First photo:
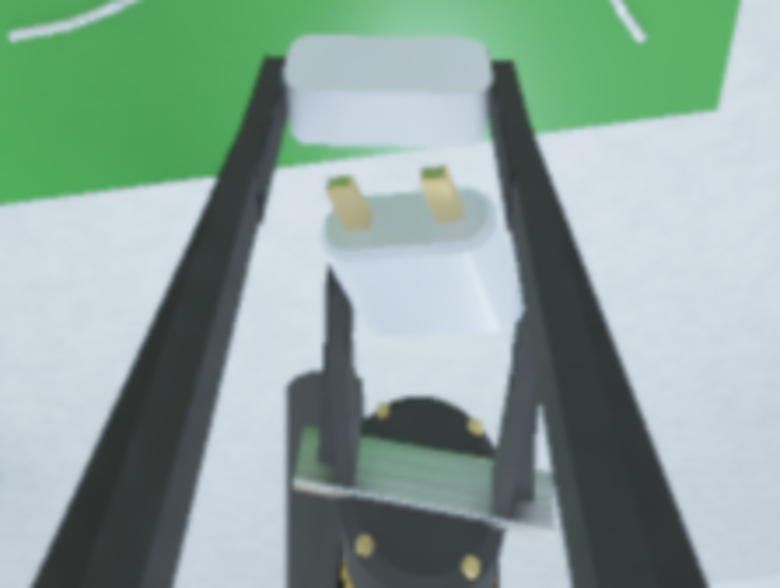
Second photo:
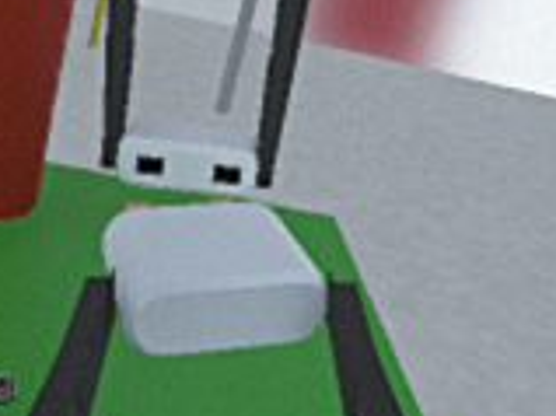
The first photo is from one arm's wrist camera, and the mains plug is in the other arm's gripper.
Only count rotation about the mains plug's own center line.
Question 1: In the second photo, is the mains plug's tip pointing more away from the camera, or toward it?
away
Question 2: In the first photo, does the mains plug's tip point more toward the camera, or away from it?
toward
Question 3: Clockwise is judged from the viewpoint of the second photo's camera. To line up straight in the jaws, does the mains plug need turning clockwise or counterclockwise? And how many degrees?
counterclockwise, 3 deg
